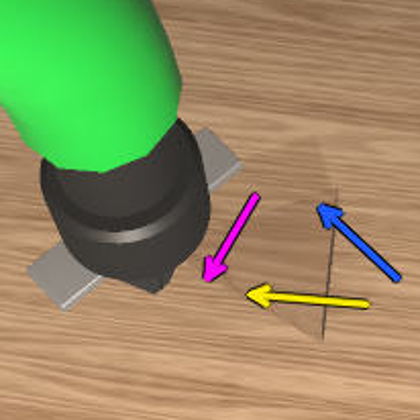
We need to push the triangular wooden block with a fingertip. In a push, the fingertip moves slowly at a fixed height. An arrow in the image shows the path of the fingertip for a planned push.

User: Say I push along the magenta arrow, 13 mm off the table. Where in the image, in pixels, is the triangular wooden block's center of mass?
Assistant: (281, 261)

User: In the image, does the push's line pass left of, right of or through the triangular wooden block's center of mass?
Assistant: Left of it

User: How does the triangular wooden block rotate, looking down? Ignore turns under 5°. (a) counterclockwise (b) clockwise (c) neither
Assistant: a
